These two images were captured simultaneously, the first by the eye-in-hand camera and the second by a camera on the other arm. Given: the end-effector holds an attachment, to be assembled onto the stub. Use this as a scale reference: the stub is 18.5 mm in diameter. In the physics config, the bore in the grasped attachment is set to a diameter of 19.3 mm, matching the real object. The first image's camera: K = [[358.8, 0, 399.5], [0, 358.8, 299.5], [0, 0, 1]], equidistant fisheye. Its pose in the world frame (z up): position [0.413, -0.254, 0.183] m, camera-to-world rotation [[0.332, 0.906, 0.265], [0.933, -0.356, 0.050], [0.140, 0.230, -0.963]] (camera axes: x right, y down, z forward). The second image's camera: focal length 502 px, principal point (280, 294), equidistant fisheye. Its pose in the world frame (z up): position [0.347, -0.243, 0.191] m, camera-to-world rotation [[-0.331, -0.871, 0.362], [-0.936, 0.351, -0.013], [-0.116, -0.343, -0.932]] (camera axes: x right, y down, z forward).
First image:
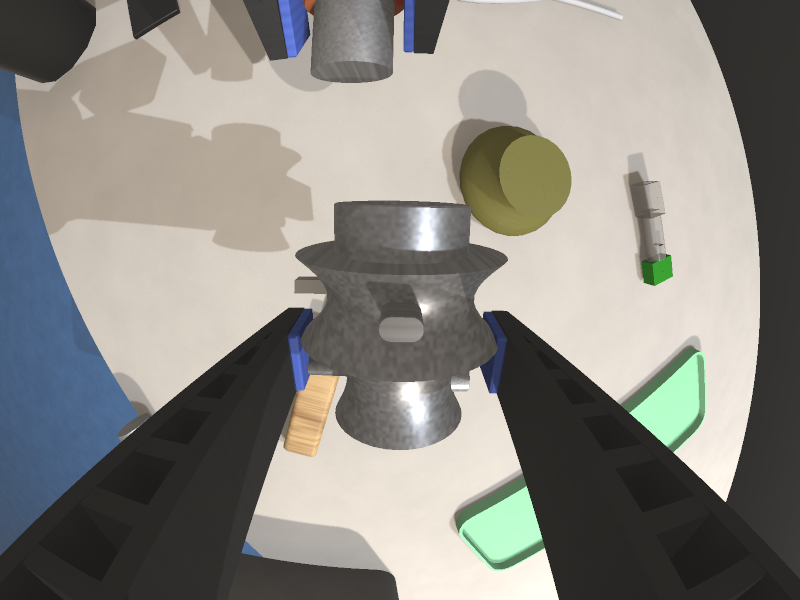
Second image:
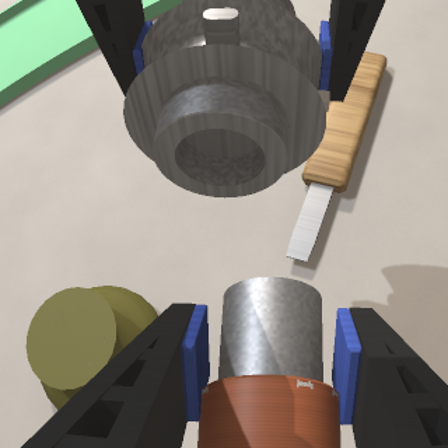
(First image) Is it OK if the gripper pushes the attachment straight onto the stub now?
No. Tilt the attachment's back end 2° to the far side, pivoting on its leading end. Shift the attachment 11.5 mm left and 6.1 mm to the far side. Then guide it straight on.
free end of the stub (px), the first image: (351, 73)
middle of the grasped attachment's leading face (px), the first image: (402, 202)
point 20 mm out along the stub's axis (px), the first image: (350, 157)
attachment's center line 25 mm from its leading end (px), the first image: (400, 314)
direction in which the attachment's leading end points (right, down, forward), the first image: [0.02, -0.95, -0.30]
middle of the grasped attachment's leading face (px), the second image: (219, 159)
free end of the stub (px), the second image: (272, 300)
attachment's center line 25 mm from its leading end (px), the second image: (229, 81)
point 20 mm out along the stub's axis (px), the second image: (274, 213)
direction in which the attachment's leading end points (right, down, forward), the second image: [-0.02, 0.91, -0.41]
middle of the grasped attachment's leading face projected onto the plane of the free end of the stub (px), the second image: (206, 285)
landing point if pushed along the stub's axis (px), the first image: (405, 65)

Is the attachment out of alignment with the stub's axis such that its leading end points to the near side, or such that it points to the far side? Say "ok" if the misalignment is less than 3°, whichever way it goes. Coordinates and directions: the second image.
ok

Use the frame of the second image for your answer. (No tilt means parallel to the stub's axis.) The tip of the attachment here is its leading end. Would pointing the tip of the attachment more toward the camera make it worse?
No
